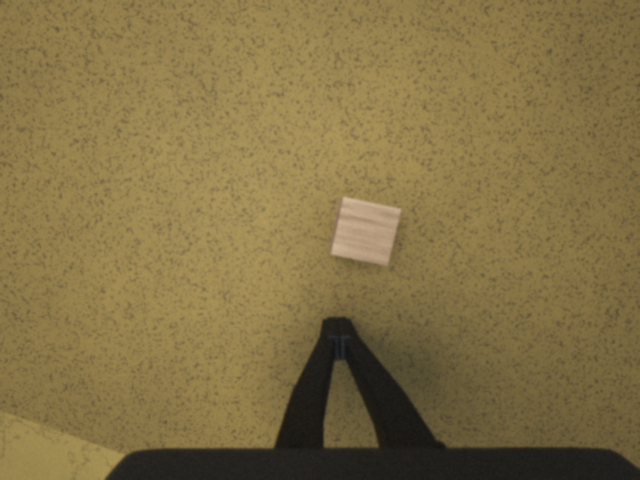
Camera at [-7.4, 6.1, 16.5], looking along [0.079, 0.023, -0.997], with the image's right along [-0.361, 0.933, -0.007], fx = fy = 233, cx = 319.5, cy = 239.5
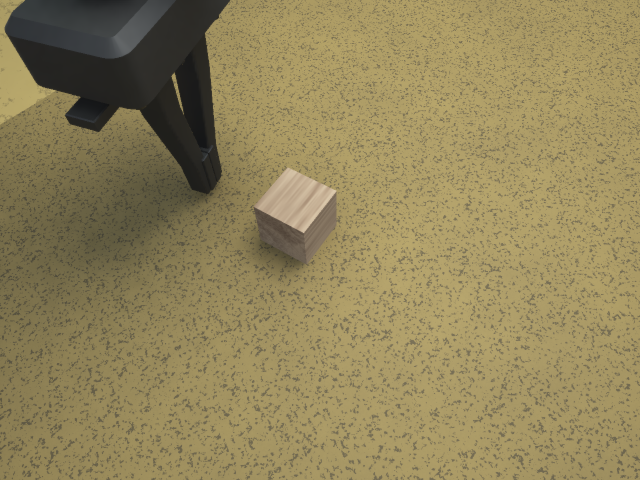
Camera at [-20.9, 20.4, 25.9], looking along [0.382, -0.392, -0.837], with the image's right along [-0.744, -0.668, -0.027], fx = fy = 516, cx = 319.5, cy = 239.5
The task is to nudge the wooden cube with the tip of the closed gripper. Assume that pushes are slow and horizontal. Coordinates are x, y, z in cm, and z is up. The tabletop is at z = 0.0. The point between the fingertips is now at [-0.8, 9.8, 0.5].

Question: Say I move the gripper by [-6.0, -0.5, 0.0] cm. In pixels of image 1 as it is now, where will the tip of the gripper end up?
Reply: [361, 246]

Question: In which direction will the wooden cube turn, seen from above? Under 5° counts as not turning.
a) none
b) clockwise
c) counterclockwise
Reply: c

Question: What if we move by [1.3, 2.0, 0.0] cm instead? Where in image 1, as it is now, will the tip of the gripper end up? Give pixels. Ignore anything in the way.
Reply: [355, 353]
